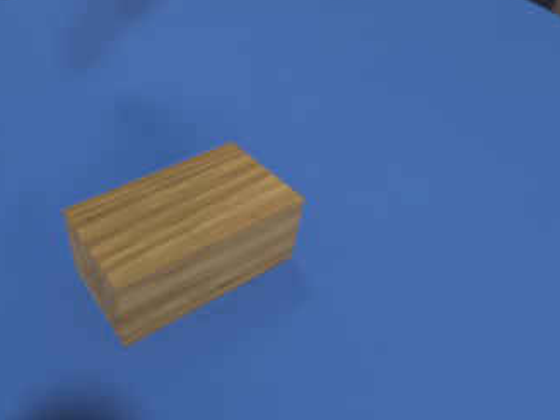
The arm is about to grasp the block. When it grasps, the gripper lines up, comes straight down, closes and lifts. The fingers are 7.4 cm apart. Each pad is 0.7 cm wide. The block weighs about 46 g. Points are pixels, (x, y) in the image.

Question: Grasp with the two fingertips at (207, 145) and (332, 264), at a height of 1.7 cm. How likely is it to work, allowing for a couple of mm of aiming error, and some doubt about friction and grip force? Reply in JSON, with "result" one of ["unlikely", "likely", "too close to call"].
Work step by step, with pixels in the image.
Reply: Way in: clear.
The fingers overlap it by 1.3 cm from their tips.
Width at the pads: 3.8 cm
Once gripped, the pads press on it head-on.
Weight: about 46 g
Center of mass: (182, 235), 3.4 cm horizontally from the middle of where it's gripped
The pads can hold that.
Answer: {"result": "likely"}
